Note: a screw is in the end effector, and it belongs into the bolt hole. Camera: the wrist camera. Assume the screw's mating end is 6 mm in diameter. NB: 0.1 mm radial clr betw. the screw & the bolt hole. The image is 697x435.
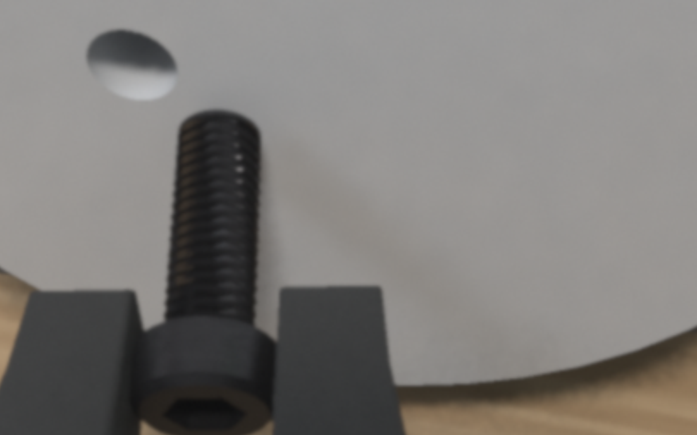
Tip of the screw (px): [220, 133]
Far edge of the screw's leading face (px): [211, 157]
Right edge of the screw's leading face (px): [261, 141]
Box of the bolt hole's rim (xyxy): [86, 29, 177, 99]
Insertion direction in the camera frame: [0.10, -0.80, 0.60]
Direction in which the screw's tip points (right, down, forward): [-0.02, -0.88, 0.47]
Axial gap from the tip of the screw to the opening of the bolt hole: 2 mm
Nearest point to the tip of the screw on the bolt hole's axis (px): [126, 83]
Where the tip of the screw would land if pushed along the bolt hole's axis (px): [224, 115]

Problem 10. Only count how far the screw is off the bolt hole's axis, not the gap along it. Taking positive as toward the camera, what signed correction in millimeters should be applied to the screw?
+2 mm

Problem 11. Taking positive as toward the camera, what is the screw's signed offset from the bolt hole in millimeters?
-2 mm

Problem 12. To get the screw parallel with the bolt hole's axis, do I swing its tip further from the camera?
Yes

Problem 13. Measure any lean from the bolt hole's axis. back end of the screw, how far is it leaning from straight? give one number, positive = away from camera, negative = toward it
+6°

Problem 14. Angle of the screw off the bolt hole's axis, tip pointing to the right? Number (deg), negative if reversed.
-9

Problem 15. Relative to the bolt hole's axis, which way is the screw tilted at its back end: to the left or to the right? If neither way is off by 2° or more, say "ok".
Right

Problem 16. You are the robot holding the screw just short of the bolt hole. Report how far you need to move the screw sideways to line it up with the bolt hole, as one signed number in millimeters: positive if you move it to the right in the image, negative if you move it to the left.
-7 mm

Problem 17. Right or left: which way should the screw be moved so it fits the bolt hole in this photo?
left
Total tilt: 11°
